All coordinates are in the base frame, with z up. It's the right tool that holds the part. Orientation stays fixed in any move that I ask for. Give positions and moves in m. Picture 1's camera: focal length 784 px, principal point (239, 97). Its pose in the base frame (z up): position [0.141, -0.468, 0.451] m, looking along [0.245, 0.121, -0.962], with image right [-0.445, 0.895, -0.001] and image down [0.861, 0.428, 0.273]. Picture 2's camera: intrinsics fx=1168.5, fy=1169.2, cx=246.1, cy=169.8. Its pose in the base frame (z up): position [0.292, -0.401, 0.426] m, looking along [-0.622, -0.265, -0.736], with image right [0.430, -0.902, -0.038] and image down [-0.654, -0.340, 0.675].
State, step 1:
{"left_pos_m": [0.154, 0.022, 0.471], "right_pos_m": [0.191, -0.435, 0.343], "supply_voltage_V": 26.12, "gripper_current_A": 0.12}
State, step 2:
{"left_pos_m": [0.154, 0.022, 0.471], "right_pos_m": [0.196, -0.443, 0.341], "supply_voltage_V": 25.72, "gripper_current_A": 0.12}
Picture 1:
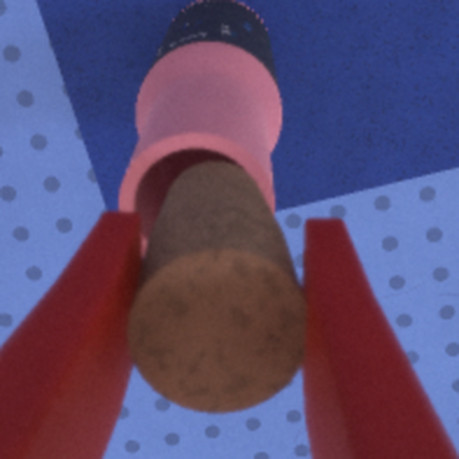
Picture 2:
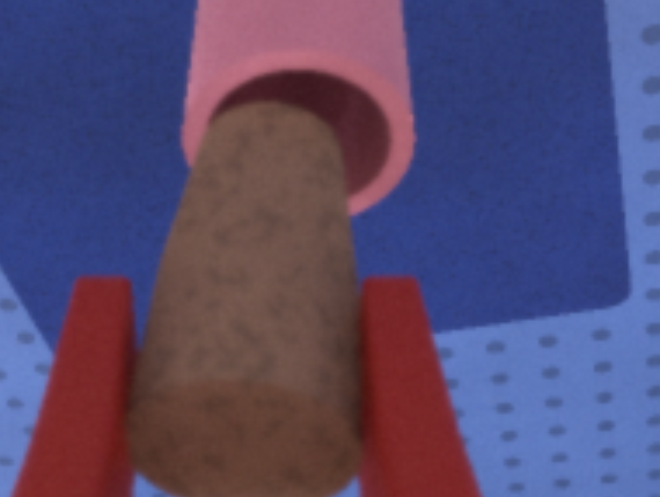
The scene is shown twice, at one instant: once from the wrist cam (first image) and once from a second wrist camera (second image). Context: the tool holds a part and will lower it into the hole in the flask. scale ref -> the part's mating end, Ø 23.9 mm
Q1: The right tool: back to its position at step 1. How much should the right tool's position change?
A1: [-0.005, 0.008, 0.002]
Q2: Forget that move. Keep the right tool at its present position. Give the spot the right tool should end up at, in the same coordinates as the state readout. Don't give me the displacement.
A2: [0.196, -0.443, 0.341]
